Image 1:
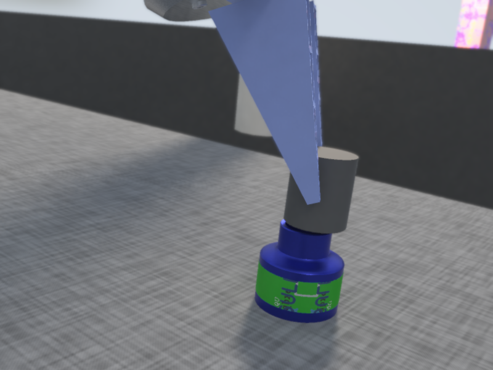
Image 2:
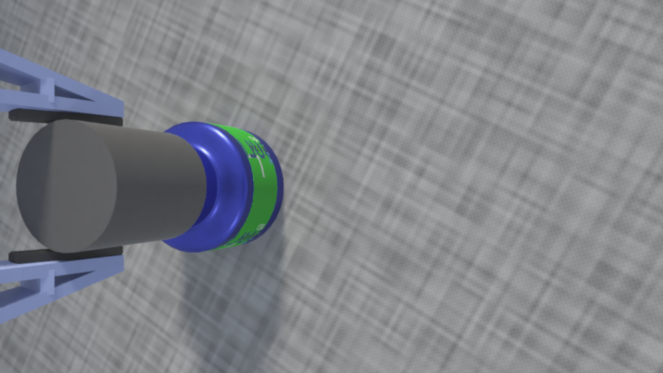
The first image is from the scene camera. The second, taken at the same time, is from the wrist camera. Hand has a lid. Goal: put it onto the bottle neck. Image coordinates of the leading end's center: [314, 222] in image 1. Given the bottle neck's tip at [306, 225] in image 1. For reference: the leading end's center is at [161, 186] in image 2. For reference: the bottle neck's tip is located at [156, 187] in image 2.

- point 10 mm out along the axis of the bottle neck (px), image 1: [310, 200]
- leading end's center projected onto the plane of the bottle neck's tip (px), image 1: [314, 226]
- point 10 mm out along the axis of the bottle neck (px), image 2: [124, 187]
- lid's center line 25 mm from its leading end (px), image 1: [324, 158]
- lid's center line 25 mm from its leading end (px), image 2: [73, 186]
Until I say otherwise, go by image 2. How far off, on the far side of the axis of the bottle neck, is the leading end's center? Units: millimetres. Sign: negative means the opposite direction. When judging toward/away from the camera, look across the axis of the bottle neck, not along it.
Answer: -3
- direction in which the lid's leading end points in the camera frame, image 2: [0.37, 0.00, 0.93]
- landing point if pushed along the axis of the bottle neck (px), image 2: [166, 186]
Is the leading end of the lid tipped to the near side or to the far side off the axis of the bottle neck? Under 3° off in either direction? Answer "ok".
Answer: ok
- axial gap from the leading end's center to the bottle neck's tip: 2 mm
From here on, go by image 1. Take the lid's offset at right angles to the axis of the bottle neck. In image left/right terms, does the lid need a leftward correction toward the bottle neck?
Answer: Yes
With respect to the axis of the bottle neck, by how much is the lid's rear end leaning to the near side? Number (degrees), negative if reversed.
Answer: 0
